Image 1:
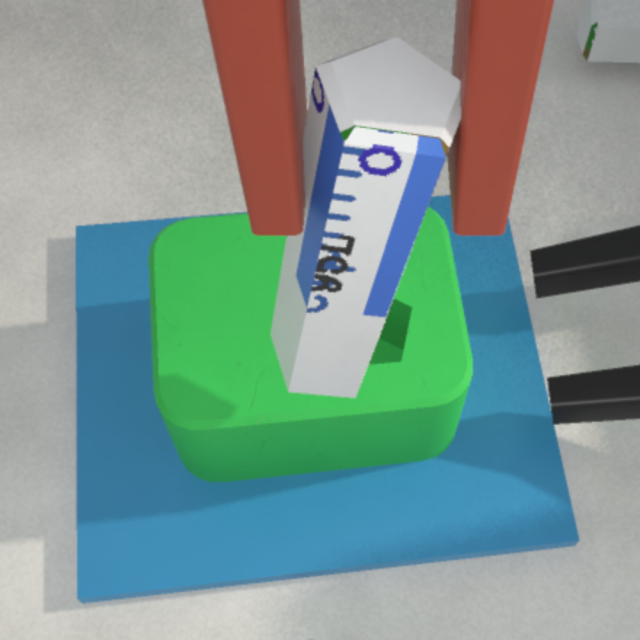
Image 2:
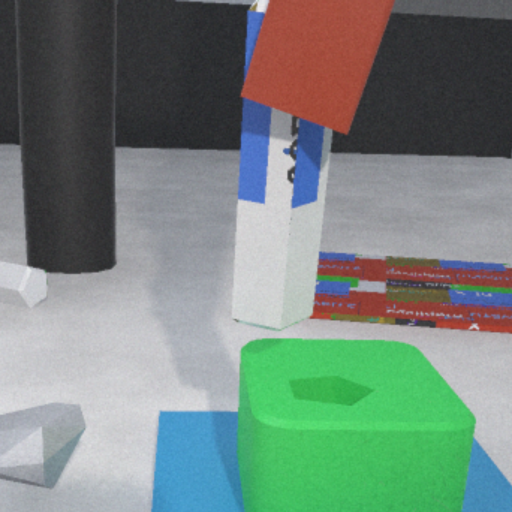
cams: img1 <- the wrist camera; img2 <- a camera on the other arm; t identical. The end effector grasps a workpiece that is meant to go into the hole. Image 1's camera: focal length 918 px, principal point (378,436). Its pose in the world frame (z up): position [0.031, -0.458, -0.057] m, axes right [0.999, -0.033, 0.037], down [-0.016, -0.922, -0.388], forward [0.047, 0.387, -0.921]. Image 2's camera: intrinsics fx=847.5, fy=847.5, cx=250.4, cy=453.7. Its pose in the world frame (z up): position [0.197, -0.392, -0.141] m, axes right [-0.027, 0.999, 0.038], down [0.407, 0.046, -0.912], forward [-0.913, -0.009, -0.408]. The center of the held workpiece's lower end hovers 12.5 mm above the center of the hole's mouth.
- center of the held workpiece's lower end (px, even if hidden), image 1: (322,358)
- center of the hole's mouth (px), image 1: (364,326)
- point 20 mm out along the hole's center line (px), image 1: (367,261)
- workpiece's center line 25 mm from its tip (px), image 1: (348,265)
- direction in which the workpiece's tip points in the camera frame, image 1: [-0.19, 0.41, 0.89]
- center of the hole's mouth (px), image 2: (328,389)
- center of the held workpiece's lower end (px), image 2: (268,316)
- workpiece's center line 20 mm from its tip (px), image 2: (276,218)
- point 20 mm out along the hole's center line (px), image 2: (336,290)
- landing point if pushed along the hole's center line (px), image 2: (265,375)
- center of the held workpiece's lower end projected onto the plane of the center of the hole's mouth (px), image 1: (323,392)

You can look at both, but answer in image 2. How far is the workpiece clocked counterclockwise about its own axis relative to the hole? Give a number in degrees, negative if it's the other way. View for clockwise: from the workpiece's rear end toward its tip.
-8

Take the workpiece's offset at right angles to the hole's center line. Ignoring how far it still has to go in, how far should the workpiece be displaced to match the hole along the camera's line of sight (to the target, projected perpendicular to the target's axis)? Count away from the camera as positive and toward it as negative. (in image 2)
-6.6 mm

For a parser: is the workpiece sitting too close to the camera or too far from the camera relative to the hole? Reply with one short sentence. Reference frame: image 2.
It is too far from the camera.

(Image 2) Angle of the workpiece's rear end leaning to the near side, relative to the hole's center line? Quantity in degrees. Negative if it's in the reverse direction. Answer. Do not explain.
+9

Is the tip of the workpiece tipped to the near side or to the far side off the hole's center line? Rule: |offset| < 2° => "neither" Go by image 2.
far side
